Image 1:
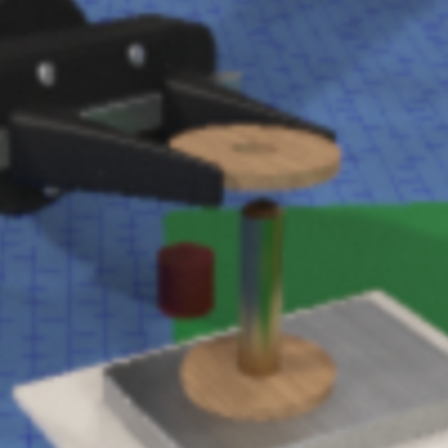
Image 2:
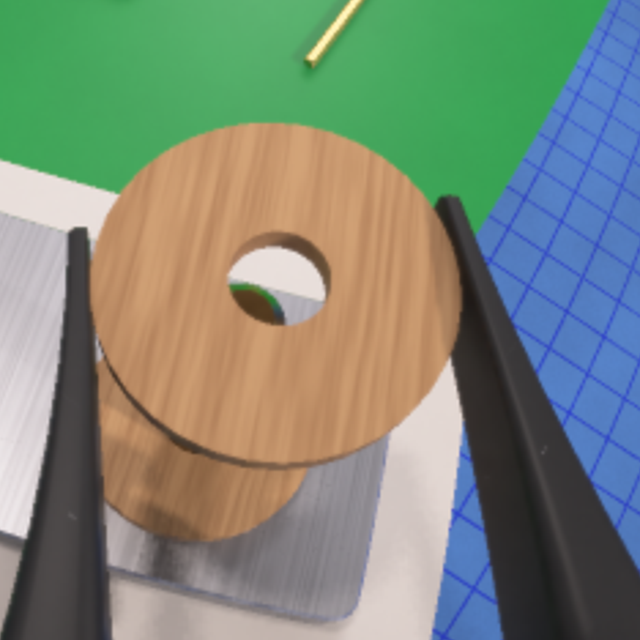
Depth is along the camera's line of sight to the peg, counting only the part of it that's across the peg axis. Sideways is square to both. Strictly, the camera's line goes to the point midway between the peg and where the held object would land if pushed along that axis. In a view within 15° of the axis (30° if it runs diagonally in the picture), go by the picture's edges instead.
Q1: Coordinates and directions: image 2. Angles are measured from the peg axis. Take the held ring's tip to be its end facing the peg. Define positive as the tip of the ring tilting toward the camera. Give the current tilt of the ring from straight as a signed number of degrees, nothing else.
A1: -4
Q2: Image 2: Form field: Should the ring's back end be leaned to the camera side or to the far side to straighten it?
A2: The back end should be leaned 4° to the far side.
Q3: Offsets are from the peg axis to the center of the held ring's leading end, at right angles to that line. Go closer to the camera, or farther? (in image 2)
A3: Farther.
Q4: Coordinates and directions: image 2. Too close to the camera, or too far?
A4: Too close.
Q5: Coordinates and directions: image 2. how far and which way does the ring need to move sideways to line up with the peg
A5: 2.2 mm left
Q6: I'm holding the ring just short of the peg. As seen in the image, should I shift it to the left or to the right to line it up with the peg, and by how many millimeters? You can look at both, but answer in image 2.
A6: To the left, 2.2 mm
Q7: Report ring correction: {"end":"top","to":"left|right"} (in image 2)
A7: {"end":"top","to":"right"}
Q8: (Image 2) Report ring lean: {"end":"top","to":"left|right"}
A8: {"end":"top","to":"left"}
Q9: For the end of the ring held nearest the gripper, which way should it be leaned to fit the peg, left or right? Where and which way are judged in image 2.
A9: right
